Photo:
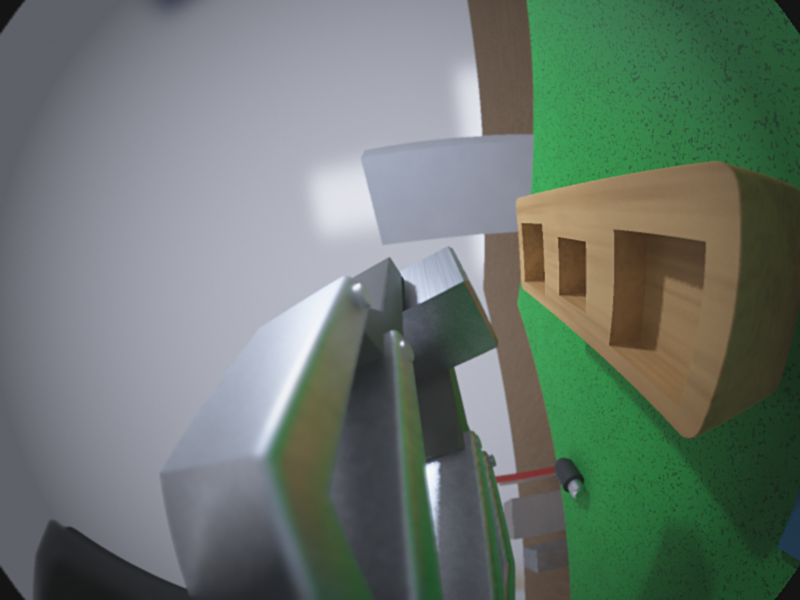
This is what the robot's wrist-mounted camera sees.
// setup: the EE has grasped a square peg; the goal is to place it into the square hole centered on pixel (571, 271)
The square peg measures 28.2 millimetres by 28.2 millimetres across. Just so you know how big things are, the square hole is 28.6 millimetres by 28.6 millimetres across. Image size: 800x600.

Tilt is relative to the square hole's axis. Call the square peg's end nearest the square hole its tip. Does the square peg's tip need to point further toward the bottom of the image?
Yes
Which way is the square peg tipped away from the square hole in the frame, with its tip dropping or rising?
rising
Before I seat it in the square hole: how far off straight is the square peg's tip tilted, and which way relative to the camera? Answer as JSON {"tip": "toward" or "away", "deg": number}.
{"tip": "toward", "deg": 7}
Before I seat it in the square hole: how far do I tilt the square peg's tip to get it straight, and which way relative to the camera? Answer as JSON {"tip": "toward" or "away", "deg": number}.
{"tip": "away", "deg": 7}
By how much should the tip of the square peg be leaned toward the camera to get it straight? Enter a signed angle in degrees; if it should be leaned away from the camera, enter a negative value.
-7°
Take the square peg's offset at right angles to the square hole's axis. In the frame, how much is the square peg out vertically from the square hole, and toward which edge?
4.4 mm, toward the bottom edge
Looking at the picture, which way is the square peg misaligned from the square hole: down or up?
Down
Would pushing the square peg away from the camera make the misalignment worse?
No
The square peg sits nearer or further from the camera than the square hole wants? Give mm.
Nearer, 20.9 mm.
